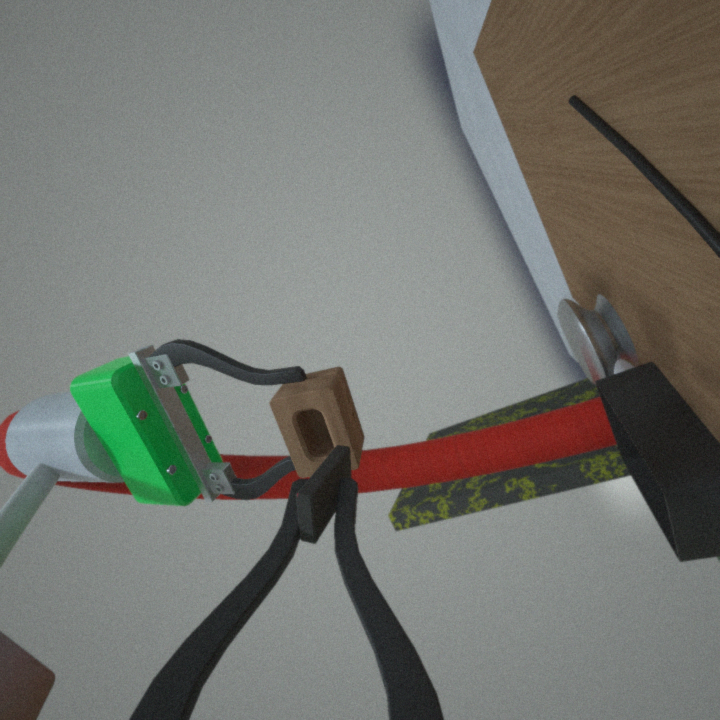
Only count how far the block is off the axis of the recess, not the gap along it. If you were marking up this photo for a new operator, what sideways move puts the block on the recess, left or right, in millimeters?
Left, 14.8 mm

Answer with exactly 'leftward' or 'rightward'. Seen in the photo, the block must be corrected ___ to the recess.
leftward

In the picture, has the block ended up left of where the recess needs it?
No

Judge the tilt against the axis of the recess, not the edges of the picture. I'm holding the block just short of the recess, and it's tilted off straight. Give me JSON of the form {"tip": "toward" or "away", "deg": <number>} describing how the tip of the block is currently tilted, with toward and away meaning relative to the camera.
{"tip": "away", "deg": 2}

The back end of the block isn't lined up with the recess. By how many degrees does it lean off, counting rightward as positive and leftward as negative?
-13°

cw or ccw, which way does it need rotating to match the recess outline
ccw
